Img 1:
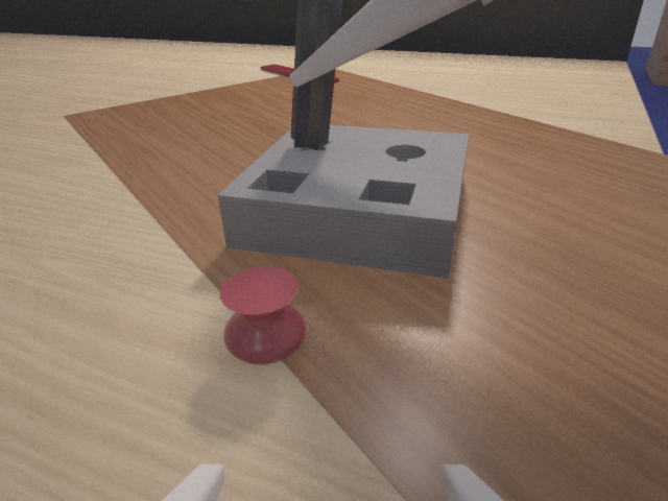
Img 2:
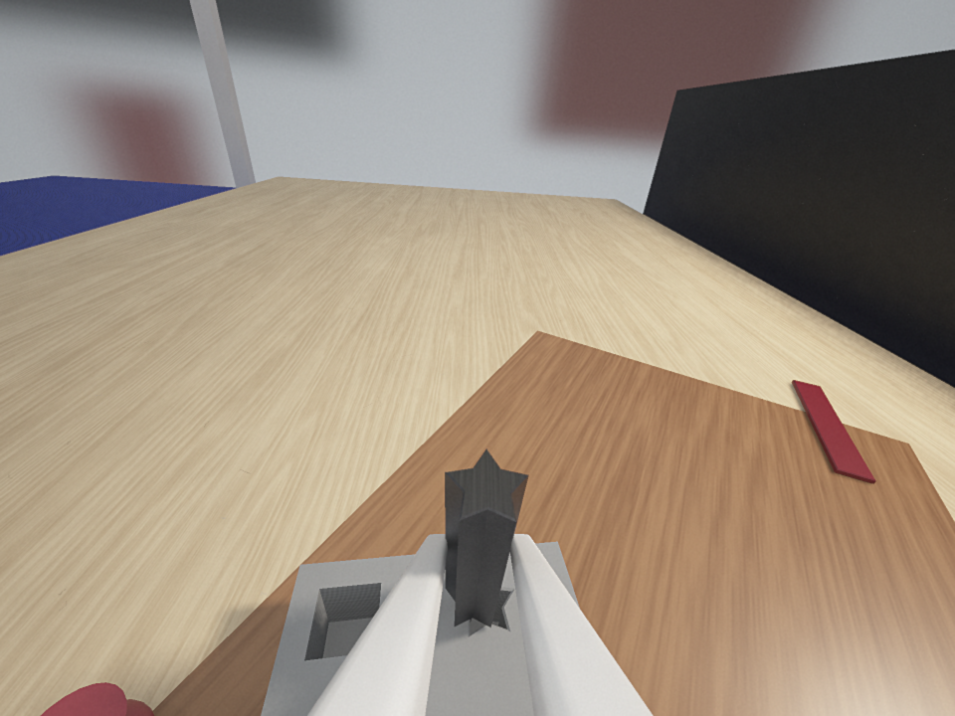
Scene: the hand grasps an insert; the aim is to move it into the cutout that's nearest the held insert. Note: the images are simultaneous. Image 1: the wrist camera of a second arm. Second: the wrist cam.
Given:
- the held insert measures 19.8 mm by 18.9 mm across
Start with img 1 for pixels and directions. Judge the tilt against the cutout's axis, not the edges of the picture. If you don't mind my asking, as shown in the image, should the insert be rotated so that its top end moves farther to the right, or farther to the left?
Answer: Its top end should move 7° farther to the left.

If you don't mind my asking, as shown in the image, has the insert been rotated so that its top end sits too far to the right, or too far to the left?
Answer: Its top end sits 7° too far to the right.

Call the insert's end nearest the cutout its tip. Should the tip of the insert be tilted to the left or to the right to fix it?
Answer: The tip should be tilted to the right.

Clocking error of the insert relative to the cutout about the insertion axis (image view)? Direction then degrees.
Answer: CW 7 deg

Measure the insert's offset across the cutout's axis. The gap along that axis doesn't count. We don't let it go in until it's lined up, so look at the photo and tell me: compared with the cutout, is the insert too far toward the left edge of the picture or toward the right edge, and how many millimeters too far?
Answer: Toward the left edge, 2.0 mm

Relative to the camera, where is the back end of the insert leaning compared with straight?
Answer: Toward the camera

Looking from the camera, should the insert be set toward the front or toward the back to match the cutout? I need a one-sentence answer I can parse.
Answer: It should be set toward the back.

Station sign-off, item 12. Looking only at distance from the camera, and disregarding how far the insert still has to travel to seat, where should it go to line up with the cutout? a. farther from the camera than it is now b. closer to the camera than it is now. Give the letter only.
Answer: a

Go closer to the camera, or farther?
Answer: Farther.
